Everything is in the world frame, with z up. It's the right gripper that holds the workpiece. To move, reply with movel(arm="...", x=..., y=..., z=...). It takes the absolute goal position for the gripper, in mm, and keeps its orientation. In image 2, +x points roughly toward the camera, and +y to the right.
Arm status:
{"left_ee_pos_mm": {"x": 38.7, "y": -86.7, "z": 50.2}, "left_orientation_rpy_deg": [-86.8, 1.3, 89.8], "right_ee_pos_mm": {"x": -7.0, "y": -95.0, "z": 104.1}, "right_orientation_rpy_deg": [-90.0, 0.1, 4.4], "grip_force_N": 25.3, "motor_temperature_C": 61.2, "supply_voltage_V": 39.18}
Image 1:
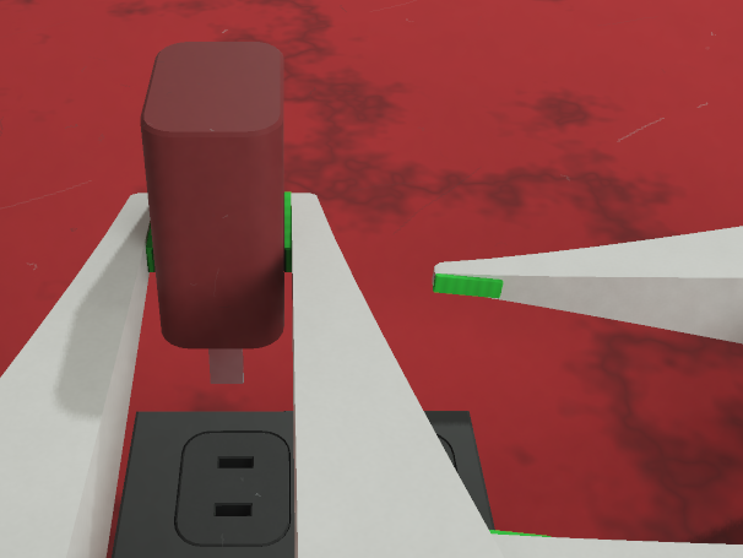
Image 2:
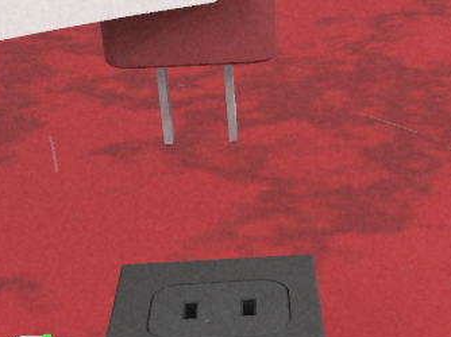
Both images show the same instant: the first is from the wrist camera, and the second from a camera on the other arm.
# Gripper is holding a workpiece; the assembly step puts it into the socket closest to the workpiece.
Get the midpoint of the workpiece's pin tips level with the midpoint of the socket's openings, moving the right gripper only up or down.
movel(arm="right", x=-7.0, y=-95.0, z=65.2)
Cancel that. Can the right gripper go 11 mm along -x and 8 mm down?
movel(arm="right", x=-18.0, y=-95.0, z=96.1)
